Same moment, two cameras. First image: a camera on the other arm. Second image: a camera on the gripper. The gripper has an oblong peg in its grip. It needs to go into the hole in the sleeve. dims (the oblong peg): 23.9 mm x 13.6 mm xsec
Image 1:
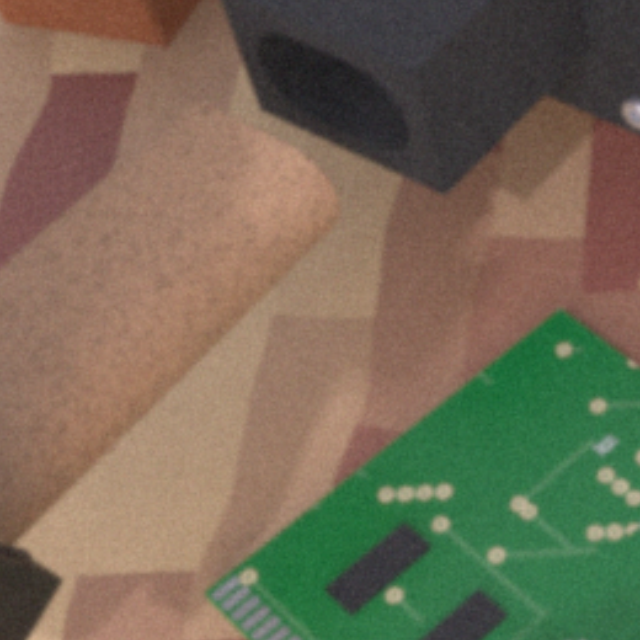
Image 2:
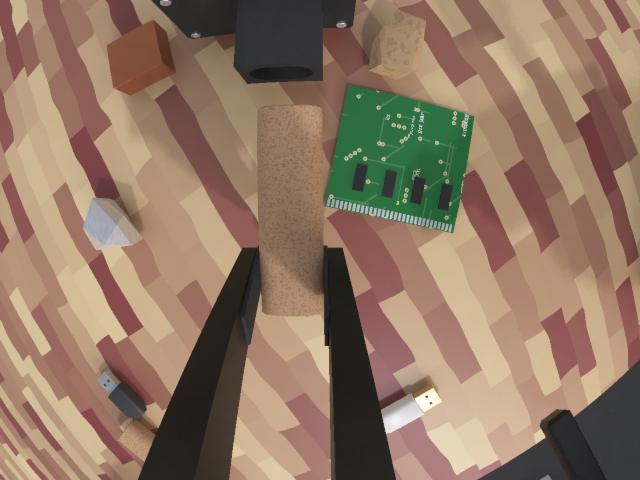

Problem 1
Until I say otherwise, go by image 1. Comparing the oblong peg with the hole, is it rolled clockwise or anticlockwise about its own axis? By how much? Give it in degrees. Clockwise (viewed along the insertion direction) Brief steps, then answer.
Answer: Across its tip, its midline runs from (194, 127) to (338, 198)
Matched to the hole, that would run from (195, 129) to (337, 195)
So it's rolled about 2° clockwise
=> 2° clockwise
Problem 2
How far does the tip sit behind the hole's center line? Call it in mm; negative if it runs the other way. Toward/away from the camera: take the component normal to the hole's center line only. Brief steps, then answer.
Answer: Image 1: tip at (264, 162), hole at (331, 92)
Image 2: tip at (289, 108), hole at (280, 73)
Let g be the gap along the axis, d the offset away from image 1's camera, and s the offset downward in image 1
s ≈ 0.7 mm
In image 1 it looks 11.4 mm out along the axis: 0.89 g + 0.46 d = 11.4
In image 2 it looks 3.4 mm across the axis (right is positive): -0.55 d + 0.83 s = 3.4
Solving: g = 15.5 mm, d = -5.1 mm
=> -5.1
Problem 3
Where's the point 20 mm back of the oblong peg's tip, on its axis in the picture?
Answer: (145, 273)
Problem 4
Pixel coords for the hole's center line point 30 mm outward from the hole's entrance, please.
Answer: (162, 246)
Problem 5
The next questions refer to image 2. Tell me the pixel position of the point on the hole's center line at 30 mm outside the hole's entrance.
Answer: (279, 148)
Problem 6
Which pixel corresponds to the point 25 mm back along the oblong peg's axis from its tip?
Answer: (290, 175)
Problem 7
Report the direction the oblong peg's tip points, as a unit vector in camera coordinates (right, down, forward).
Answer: [-0.01, -0.99, -0.13]
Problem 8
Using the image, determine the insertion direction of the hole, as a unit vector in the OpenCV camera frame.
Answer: [0.00, -0.99, -0.13]
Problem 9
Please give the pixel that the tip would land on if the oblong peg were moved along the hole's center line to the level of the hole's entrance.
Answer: (290, 70)
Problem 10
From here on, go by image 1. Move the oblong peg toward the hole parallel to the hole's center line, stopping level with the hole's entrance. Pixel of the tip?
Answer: (350, 84)
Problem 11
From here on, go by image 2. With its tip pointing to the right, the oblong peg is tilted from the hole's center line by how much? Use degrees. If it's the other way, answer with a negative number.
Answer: -1
